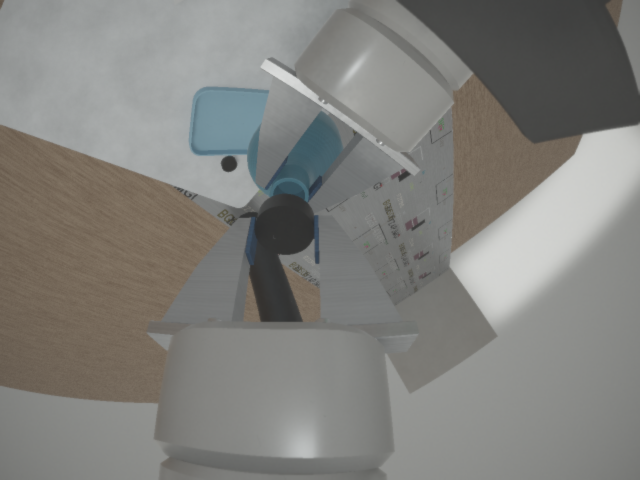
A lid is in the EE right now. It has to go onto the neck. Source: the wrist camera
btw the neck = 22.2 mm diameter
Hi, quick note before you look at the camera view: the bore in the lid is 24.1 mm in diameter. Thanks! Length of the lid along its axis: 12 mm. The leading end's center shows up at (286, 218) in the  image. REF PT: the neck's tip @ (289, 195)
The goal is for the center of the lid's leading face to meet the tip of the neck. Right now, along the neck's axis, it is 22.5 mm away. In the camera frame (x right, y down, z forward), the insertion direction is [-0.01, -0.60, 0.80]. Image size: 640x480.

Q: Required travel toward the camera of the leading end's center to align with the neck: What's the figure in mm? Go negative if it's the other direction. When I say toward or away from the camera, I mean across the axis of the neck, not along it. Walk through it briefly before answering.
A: Leading end at (286, 218), neck at (289, 195)
Gap along the axis ≈ 22.5 mm
Pushed straight on, it lands at (289, 196)
Its miss has a component of 0.7 px away from the camera
Scale that way ≈ 1.55 px/mm
Offset = 0.7 / 1.55 = 0.5 mm
Answer: 0.5
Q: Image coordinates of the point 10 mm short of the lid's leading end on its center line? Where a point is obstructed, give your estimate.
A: (284, 229)
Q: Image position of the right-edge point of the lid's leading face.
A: (314, 222)
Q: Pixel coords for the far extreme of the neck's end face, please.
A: (286, 211)
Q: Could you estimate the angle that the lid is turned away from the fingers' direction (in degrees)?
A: 12°
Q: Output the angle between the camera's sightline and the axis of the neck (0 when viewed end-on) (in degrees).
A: 29°
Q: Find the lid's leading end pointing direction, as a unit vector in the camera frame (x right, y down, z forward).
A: [-0.01, -0.61, 0.79]
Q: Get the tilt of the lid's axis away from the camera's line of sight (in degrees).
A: 34°
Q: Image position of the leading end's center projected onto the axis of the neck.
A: (285, 217)
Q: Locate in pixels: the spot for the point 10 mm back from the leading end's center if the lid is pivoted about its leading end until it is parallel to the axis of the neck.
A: (284, 229)
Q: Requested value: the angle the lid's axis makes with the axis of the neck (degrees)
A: 0°
